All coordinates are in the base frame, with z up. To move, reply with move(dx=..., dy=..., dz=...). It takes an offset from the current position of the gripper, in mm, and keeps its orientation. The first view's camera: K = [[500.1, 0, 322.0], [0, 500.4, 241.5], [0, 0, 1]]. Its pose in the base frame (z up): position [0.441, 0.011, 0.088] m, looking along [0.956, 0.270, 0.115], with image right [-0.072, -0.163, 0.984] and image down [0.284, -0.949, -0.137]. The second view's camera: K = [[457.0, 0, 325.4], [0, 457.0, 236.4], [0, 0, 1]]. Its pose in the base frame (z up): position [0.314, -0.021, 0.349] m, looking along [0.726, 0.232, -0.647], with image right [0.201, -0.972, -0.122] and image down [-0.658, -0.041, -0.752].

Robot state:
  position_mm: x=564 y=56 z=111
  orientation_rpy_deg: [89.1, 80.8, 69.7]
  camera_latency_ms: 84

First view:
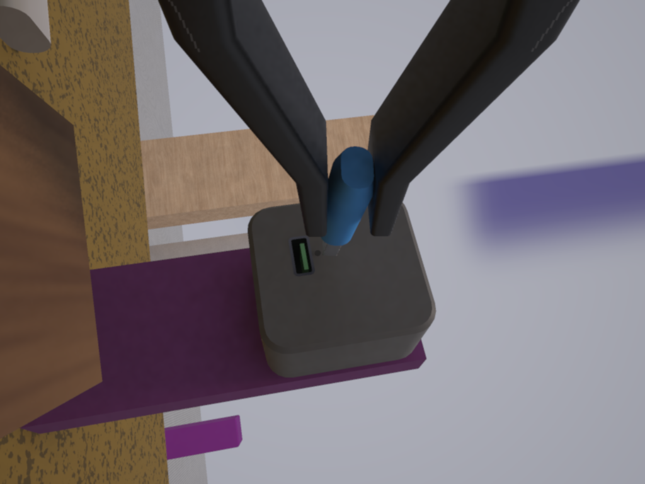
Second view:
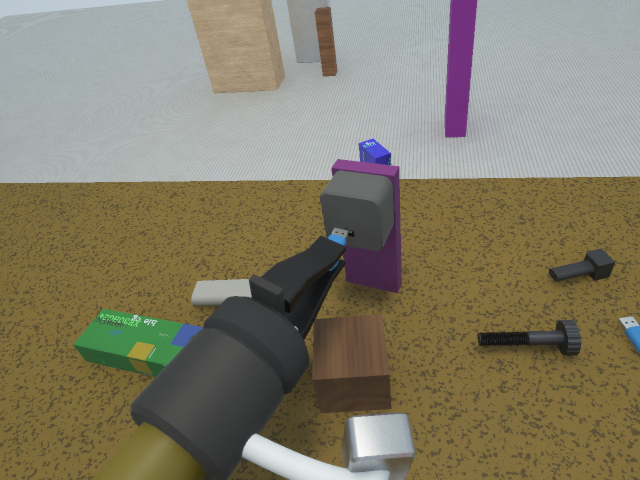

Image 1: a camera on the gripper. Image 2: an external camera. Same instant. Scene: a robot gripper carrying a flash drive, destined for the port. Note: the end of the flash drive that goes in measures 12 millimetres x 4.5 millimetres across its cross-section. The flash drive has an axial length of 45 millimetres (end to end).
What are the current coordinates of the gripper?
x=564 y=56 z=111
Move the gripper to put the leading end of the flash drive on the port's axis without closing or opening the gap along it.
move(dx=0, dy=0, dz=-9)
